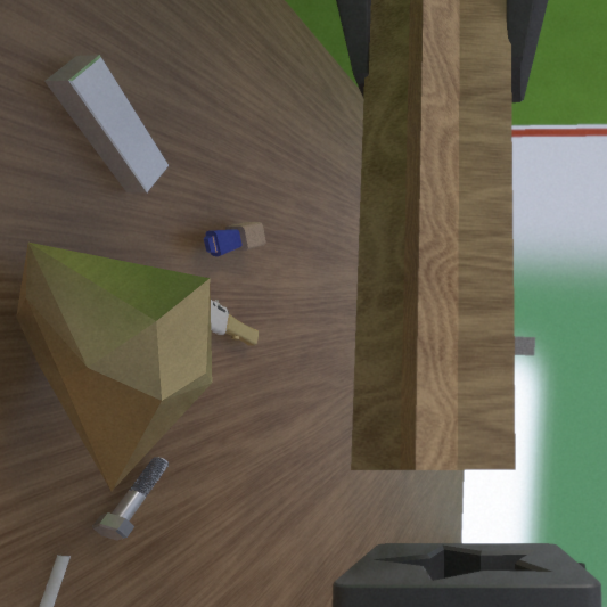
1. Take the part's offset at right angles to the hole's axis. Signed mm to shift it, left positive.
-7.6 mm

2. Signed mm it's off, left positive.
7.6 mm

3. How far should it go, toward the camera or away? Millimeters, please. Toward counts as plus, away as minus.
-4.2 mm
